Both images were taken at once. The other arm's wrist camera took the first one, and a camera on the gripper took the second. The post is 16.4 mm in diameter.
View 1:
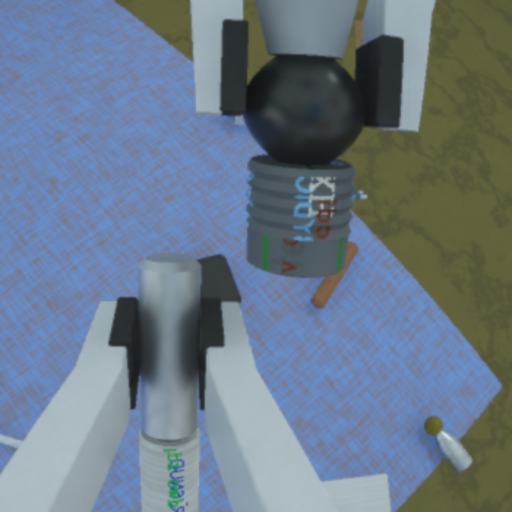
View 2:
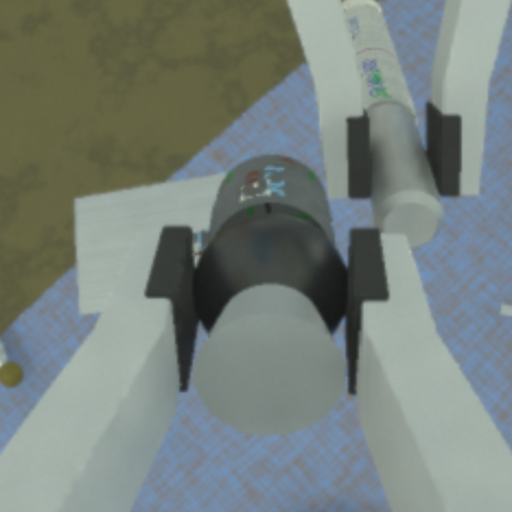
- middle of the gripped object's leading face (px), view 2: [271, 205]
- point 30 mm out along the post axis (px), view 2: [429, 308]

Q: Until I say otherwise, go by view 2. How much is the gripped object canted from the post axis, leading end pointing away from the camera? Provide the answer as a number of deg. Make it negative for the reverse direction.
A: 7

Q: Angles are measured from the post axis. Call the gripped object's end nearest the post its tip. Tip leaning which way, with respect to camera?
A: Away from the camera.

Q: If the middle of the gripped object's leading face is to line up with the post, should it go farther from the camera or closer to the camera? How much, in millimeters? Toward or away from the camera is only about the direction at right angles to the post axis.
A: 10.1 mm farther

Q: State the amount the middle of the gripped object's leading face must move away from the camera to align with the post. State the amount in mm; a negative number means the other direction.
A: 10.1
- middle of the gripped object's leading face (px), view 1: [295, 260]
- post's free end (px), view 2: [410, 225]
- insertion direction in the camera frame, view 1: [-0.01, 0.93, 0.37]
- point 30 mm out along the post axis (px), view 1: [169, 140]
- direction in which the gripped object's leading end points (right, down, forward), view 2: [0.00, -0.53, 0.85]
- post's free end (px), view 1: [169, 257]
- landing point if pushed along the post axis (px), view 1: [295, 266]
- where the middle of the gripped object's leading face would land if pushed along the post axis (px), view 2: [271, 201]
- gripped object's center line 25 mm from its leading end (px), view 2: [271, 259]
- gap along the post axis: 1.7 mm
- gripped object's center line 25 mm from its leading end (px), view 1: [301, 159]

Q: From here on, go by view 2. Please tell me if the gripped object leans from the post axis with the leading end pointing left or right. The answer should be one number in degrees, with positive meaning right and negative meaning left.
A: -2

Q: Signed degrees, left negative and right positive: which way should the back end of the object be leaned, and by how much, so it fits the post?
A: -2°

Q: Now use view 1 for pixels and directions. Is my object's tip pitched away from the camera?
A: Yes.

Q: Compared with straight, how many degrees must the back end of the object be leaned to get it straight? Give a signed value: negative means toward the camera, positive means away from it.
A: +7°
